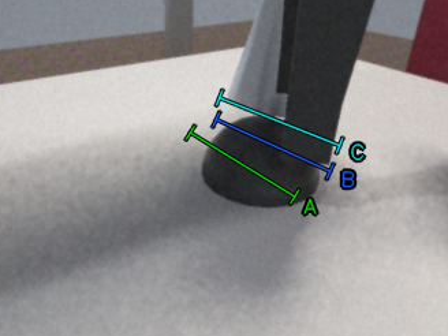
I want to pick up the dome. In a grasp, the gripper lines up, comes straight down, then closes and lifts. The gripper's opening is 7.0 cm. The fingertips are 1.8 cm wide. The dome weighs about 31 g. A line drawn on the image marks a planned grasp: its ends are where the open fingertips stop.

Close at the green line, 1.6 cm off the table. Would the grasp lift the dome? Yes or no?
No
